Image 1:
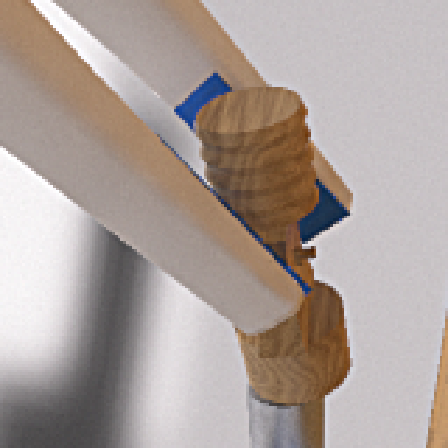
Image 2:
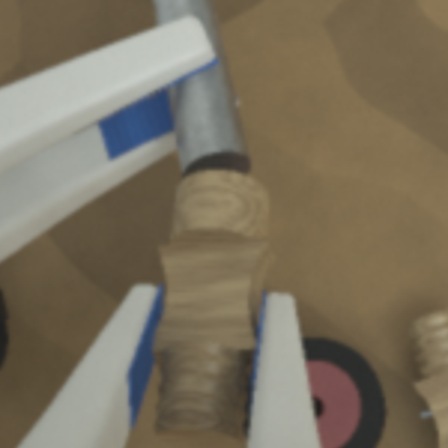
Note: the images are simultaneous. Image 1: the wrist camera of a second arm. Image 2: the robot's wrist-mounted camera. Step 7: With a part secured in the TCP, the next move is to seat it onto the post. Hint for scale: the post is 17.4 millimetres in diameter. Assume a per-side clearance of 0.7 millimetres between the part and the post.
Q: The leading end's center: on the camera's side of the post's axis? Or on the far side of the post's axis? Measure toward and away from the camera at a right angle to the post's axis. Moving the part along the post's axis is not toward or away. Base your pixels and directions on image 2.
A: Far side
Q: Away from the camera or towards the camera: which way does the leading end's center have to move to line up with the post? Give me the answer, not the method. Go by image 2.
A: Towards
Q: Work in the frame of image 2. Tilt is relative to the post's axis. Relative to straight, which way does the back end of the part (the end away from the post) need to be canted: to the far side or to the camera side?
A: Far side
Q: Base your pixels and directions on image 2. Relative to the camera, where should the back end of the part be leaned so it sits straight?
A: Away from the camera
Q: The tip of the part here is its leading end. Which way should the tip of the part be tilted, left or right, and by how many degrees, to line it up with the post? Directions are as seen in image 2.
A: Left, 15.5 degrees
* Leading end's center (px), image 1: [299, 366]
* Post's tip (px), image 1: [285, 386]
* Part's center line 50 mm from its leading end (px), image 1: [259, 168]
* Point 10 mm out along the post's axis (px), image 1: [284, 346]
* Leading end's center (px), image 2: [223, 195]
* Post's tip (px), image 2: [217, 170]
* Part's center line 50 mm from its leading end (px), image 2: [203, 387]
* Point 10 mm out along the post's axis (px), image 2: [224, 205]
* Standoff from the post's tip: 5 mm
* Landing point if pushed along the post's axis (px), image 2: [219, 177]
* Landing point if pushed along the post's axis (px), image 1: [299, 387]
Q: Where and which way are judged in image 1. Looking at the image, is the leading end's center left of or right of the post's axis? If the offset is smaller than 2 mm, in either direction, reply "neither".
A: Right
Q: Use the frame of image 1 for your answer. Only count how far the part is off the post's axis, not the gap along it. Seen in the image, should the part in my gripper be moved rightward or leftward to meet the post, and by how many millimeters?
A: Leftward, 3 mm
